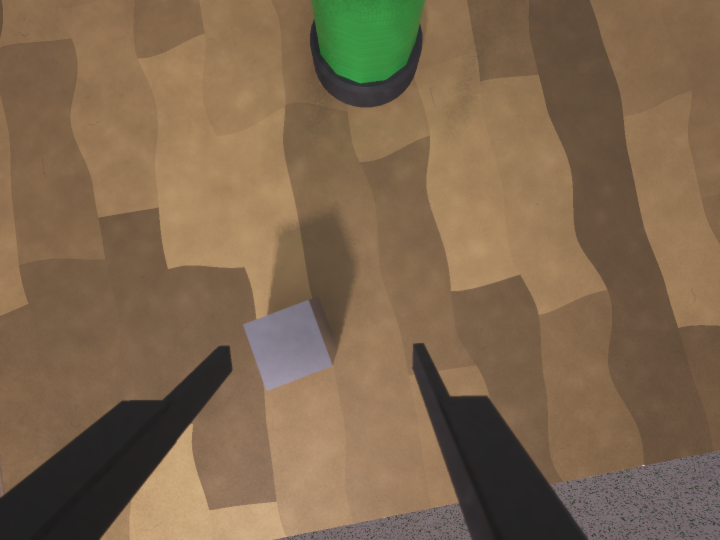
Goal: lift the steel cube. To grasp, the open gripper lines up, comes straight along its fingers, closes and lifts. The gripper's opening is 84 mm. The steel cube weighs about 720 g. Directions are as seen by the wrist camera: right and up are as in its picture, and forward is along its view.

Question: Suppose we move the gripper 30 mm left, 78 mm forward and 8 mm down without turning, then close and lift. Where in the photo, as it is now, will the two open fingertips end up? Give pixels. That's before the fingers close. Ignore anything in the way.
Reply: [241, 333] and [352, 332]

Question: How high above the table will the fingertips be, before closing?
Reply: 16 mm

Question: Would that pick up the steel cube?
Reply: Yes.

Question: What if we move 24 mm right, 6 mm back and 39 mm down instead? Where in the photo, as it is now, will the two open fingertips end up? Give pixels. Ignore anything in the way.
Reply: [279, 449] and [469, 446]

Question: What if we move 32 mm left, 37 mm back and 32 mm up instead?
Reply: [78, 297] and [337, 294]

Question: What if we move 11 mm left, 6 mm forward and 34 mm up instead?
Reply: [214, 284] and [387, 282]

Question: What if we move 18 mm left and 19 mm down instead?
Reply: [193, 397] and [374, 395]
